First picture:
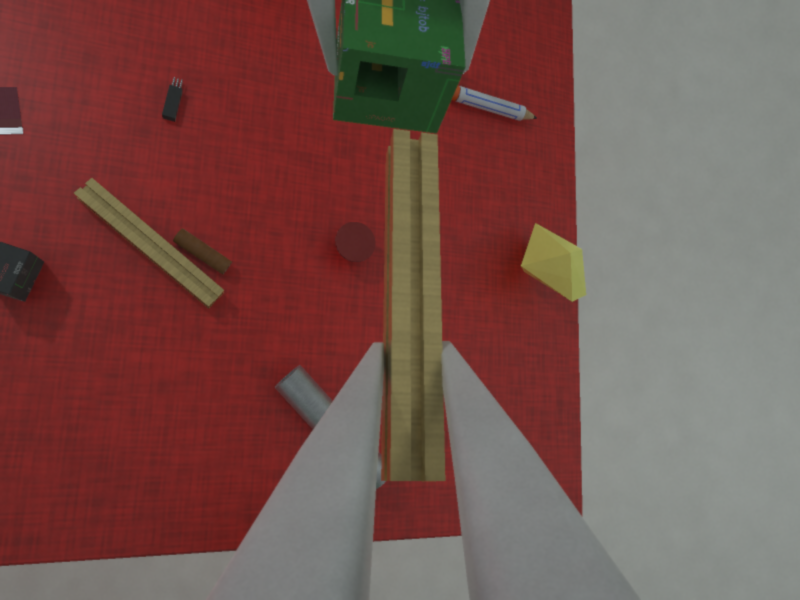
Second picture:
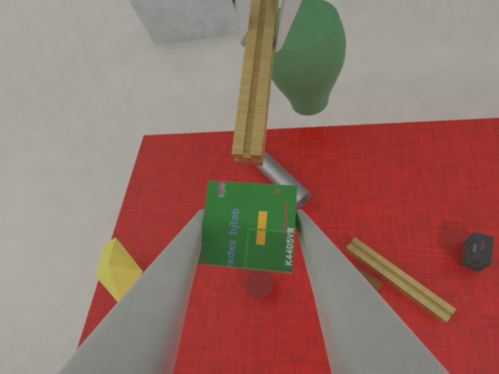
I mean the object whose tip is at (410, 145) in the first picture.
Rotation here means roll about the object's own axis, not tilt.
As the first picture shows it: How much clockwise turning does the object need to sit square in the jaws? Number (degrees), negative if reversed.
-13
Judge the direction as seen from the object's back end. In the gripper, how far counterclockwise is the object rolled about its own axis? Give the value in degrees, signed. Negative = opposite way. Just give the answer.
-13
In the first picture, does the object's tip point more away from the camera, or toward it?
away
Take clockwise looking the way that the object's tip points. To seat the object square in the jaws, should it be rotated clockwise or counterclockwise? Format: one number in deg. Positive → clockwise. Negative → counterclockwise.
-13
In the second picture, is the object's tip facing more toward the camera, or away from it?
toward
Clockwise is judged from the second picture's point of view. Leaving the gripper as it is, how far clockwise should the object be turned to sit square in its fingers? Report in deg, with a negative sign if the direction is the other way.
+13
